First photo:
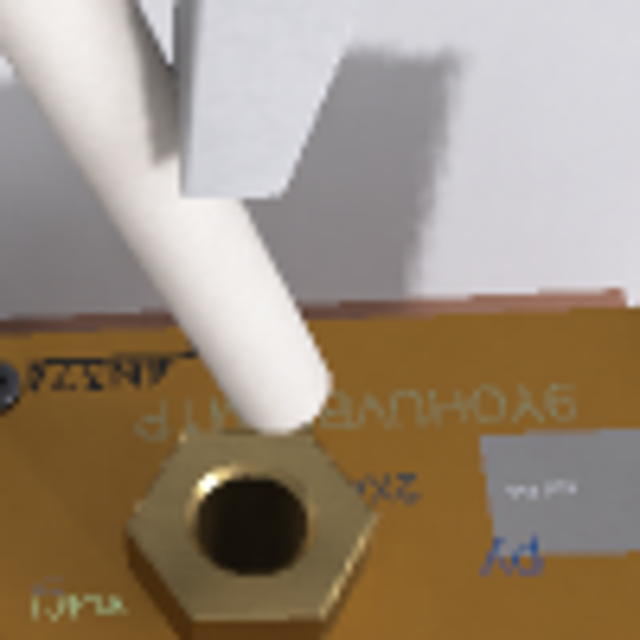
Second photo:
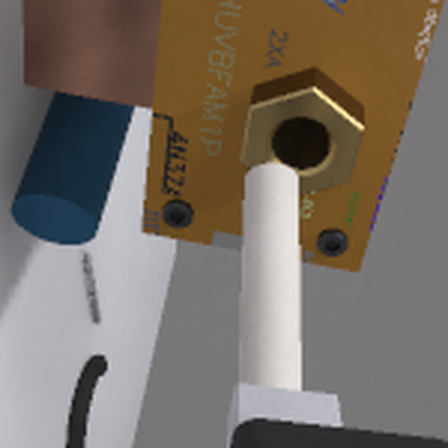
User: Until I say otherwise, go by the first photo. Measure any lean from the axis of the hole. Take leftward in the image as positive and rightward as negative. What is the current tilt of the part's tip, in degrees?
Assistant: -16°
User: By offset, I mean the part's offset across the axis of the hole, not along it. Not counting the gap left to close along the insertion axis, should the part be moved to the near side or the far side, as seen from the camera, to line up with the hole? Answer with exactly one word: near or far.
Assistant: near
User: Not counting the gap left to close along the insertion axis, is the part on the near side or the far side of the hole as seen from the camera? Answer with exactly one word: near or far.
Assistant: far
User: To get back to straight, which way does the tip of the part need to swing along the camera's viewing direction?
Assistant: Toward the camera
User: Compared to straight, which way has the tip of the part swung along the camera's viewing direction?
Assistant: Away from the camera
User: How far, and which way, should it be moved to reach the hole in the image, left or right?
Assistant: 1.1 mm left
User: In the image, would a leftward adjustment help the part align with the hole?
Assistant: Yes
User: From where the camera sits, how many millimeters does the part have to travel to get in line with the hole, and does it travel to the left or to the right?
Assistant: 1.1 mm, to the left
